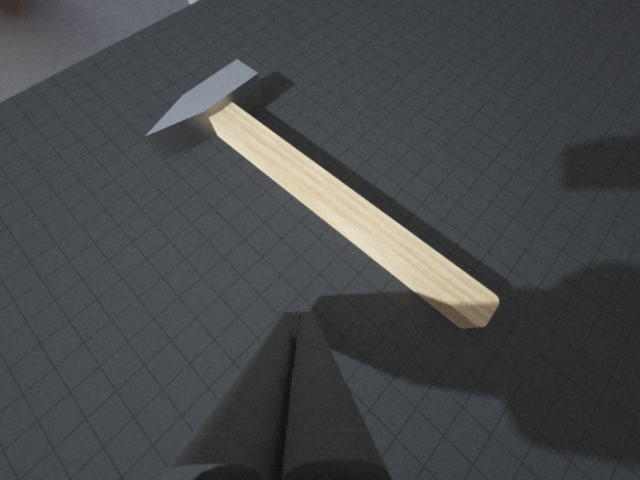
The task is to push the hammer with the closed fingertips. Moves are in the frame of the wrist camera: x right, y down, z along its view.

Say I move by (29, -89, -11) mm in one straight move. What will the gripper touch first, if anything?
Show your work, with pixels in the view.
Path of the gripper's tip: (297, 325) to (357, 141)
Height above the table: 10 mm to 54 mm
Nothing is in the way.
Answer: Nothing

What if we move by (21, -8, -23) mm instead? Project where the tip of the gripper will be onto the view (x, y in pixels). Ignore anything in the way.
(344, 325)

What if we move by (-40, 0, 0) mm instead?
(219, 325)

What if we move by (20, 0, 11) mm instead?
(335, 319)
